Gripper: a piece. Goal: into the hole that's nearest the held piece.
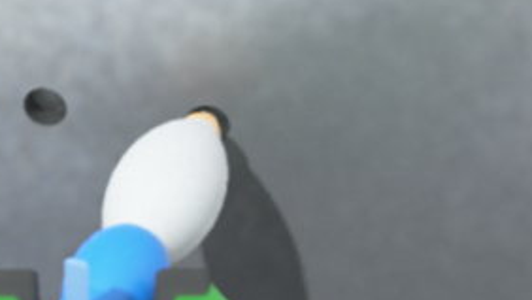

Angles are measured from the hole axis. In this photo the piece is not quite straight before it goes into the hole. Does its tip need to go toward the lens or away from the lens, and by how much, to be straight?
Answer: Away from the lens, 2°
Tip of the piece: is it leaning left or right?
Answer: Right.
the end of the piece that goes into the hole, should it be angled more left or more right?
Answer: left
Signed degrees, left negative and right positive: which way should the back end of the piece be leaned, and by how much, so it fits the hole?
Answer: +10°
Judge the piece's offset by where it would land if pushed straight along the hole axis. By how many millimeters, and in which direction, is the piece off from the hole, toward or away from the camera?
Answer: 4.3 mm toward the camera
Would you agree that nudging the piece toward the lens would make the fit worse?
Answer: Yes
